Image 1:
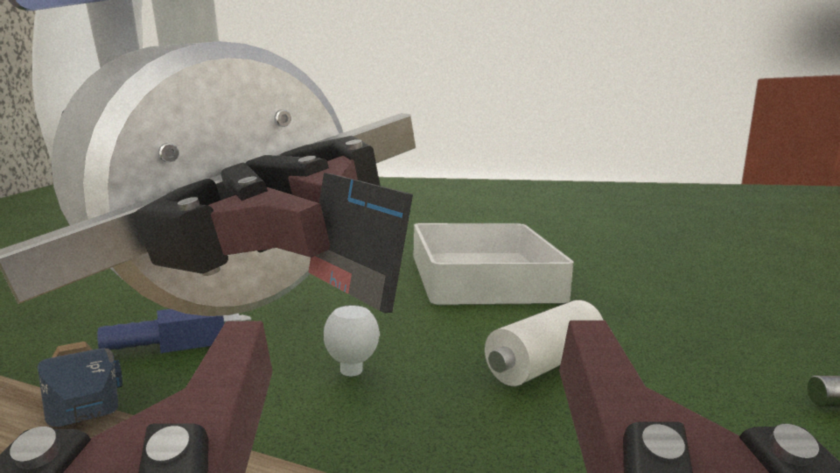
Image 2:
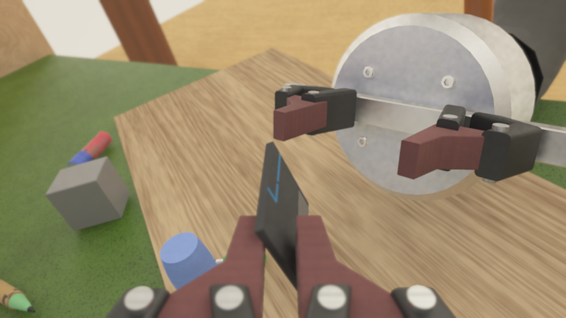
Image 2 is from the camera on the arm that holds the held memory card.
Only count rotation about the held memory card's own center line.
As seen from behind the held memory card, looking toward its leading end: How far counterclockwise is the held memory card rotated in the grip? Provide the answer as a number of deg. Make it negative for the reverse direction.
25
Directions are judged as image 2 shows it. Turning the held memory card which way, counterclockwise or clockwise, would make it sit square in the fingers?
Clockwise
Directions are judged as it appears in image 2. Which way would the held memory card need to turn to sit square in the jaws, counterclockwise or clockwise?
Clockwise
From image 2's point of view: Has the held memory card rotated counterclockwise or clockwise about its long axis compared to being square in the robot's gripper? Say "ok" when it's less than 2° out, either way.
Counterclockwise
